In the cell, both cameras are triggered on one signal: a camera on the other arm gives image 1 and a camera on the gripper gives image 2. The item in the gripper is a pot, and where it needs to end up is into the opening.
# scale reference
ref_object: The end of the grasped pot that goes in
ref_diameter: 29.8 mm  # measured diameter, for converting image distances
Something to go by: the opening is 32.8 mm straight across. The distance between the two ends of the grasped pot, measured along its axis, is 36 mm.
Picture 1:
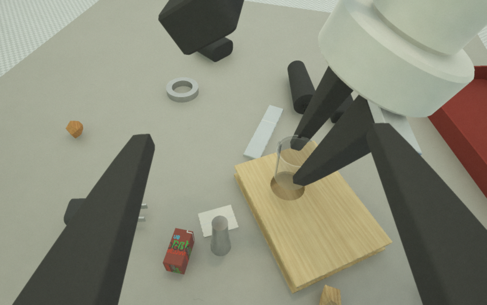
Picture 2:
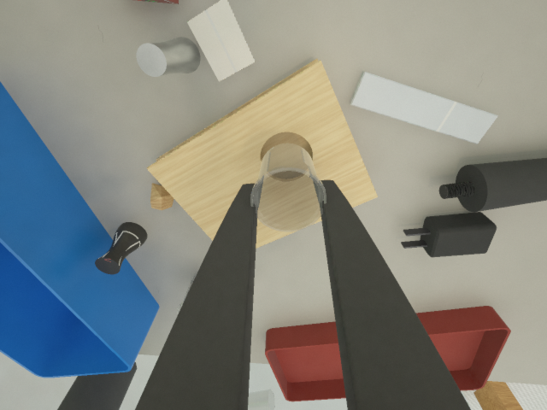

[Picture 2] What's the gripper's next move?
It's lined up and straight, so guide it straight in.
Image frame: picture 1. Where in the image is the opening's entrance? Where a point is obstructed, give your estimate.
(287, 185)
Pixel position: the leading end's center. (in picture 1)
(290, 176)
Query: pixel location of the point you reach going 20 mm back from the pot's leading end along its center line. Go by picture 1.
(294, 162)
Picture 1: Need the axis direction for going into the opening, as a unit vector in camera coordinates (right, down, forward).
[-0.04, 0.64, 0.77]
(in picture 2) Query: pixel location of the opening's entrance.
(286, 158)
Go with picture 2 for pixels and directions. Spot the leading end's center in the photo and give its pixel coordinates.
(286, 168)
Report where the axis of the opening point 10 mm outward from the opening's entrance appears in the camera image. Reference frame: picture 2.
(286, 164)
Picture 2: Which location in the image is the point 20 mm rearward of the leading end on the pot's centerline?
(287, 185)
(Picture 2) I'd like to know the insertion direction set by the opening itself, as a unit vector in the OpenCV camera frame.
[0.02, -0.54, 0.84]
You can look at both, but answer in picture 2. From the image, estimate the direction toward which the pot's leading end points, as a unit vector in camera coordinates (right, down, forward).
[0.02, -0.54, 0.84]
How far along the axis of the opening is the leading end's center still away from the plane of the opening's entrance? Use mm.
15 mm
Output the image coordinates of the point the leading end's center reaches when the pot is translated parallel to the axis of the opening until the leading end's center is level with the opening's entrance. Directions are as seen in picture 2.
(286, 158)
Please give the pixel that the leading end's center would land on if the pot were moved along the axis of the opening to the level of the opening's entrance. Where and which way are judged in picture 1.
(287, 185)
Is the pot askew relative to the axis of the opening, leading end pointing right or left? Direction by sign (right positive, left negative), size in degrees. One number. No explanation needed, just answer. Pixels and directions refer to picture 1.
0
